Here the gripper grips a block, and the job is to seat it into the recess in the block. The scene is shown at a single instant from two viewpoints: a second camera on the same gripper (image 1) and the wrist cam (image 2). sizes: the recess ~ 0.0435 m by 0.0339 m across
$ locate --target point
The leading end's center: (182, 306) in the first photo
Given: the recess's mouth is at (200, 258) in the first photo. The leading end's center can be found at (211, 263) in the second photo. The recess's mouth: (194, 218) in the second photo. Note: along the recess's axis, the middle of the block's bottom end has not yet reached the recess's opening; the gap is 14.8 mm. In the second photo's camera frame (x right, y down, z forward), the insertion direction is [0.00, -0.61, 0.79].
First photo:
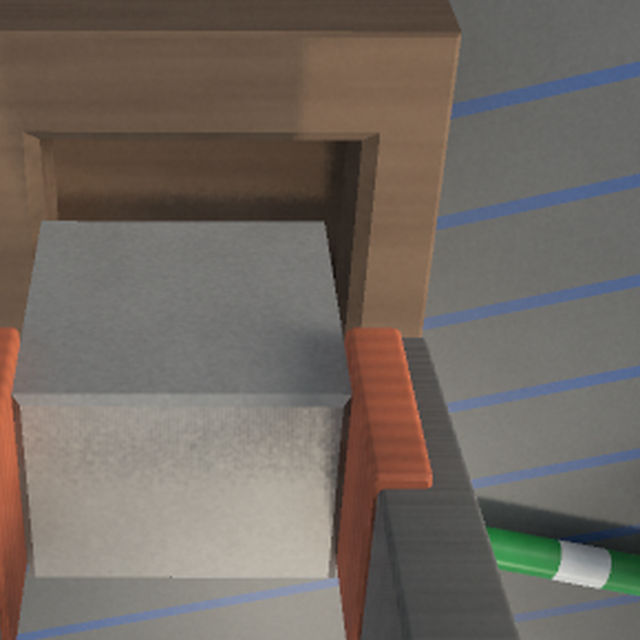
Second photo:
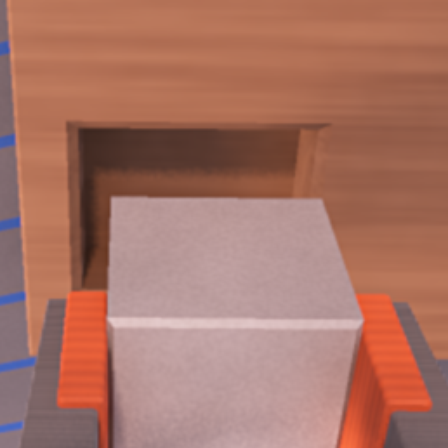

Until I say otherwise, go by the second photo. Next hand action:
It's lined up and straight, so slide it straight in.
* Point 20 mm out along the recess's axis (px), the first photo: (201, 334)
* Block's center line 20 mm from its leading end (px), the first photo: (182, 393)
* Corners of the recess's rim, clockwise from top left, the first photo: (38, 145), (363, 146), (344, 358), (53, 358)
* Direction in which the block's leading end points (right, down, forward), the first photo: [0.00, -0.63, 0.78]
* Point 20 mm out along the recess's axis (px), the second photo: (200, 272)
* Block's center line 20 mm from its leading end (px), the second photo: (219, 324)
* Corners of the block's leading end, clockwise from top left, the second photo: (117, 199), (314, 201), (298, 321), (116, 319)
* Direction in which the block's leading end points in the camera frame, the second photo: [0.00, -0.61, 0.79]
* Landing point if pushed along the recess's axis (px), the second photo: (206, 224)
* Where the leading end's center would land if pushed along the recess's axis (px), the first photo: (183, 251)
